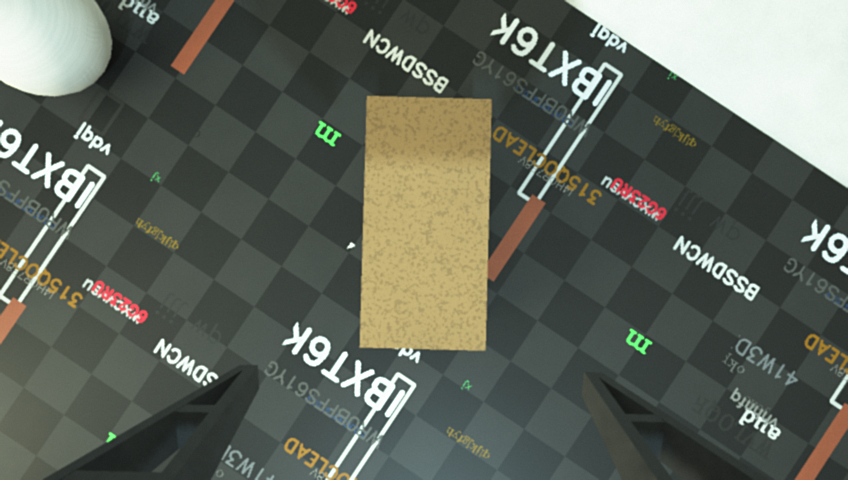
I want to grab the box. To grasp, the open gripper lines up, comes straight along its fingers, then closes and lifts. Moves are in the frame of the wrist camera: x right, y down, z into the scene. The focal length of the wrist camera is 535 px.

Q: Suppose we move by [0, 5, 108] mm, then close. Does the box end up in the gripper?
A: Yes.

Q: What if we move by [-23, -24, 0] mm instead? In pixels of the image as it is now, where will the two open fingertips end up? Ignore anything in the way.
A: [157, 270] and [481, 277]

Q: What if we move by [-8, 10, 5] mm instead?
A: [229, 414] and [540, 421]

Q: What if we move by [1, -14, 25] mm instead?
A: [289, 301] and [557, 307]

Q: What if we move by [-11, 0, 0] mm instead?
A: [210, 376] and [534, 383]

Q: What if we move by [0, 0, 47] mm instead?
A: [305, 338] and [537, 343]

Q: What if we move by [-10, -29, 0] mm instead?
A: [216, 246] and [540, 253]
